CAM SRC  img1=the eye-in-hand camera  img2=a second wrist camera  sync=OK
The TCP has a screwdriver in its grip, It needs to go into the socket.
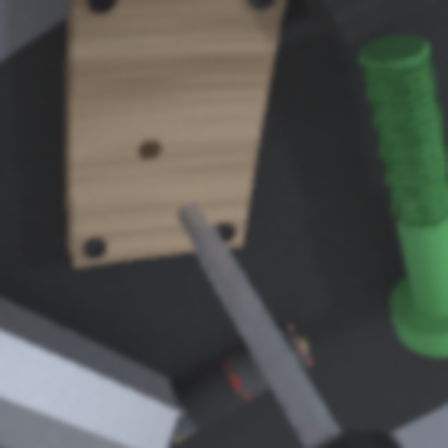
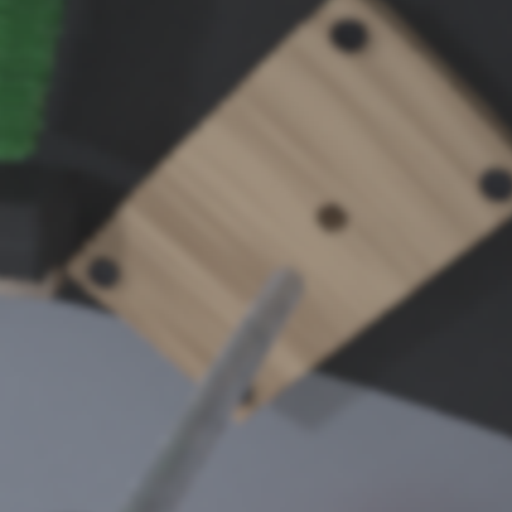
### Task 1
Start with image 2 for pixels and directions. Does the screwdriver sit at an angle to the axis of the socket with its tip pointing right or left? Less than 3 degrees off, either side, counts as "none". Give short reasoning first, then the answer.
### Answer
Tip at [289, 280]
50 mm back along its center line: [179, 458]
If it were straight, that would be at [208, 466]
The difference has a component of 30.5 px left
At about 9.21 px/mm, that's 30.5 / 9.21 = 3.3 mm
Its tail end leans asin(3.3 / 50) = 4° that way, so its tip points right
=> Right
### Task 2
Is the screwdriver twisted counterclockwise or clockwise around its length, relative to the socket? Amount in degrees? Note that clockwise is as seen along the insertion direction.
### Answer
Unclear from this view: somewhere between 6 degrees clockwise and 34 degrees counterclockwise. A closer look or another angle would help.
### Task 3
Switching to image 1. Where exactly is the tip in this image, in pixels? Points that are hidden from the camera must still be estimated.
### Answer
[188, 212]
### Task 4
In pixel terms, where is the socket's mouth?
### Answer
[149, 150]
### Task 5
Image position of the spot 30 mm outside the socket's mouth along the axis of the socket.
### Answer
[175, 214]
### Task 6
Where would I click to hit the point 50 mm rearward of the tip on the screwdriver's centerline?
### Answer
[278, 364]
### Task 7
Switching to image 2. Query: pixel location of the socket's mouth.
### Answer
[331, 218]
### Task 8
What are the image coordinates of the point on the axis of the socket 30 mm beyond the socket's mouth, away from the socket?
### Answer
[303, 291]
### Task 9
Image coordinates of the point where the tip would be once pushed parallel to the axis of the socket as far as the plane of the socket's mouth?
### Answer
[320, 208]
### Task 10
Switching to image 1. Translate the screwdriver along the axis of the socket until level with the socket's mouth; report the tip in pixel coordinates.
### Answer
[161, 148]
